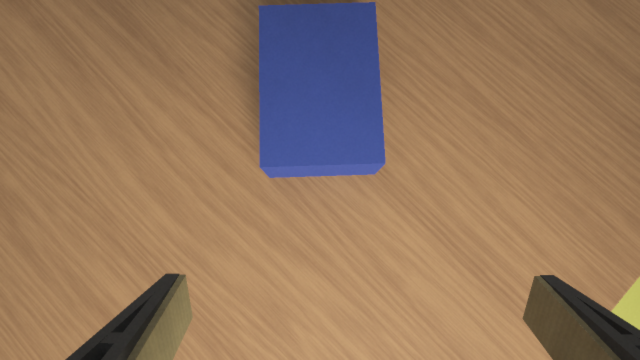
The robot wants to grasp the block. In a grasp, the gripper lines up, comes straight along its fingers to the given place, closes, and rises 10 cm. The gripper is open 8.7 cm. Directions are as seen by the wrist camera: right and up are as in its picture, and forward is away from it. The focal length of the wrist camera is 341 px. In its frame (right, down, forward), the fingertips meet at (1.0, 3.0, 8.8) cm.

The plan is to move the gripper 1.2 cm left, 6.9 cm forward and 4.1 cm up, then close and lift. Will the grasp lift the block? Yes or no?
No

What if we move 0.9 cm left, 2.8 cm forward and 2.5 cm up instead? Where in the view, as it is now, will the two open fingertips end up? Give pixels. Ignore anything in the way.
(194, 193) and (451, 194)

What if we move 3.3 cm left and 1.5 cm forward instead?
(101, 278) and (389, 279)

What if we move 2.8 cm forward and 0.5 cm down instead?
(220, 282) and (477, 283)

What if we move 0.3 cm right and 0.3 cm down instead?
(202, 307) and (539, 308)

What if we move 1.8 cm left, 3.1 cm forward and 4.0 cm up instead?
(173, 150) and (422, 151)

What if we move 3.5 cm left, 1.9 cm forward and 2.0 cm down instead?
(103, 337) and (379, 339)
